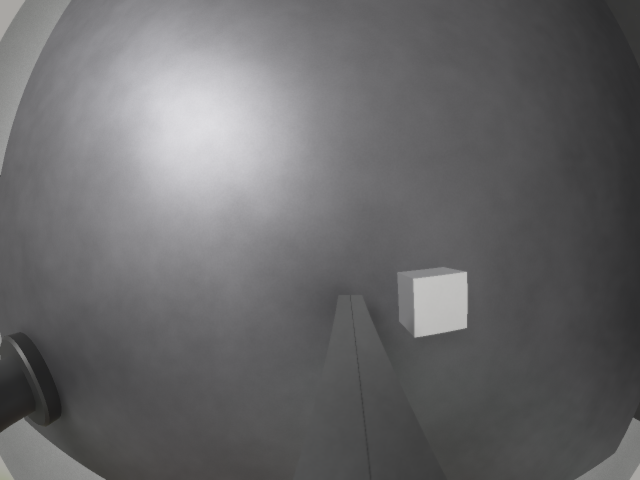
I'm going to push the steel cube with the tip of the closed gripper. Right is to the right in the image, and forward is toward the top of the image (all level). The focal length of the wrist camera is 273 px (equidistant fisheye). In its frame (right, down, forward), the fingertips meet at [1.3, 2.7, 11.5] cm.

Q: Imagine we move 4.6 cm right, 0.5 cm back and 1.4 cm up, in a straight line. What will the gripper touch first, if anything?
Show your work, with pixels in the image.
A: Path of the gripper's tip: [349, 303] to [458, 317]
Height above the table: 1.0 cm to 2.3 cm
After 2.0 cm, a finger hits the steel cube at [414, 309].
Answer: The steel cube
